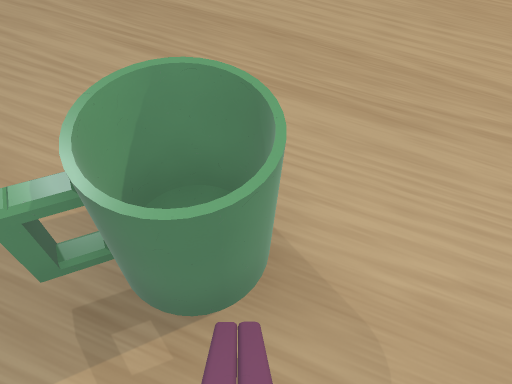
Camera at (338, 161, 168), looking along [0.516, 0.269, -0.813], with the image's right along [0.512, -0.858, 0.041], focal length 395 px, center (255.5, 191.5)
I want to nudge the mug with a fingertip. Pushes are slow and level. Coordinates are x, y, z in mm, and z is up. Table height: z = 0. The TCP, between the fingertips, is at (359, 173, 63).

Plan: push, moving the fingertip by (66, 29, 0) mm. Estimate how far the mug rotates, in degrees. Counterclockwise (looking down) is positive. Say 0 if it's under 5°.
33
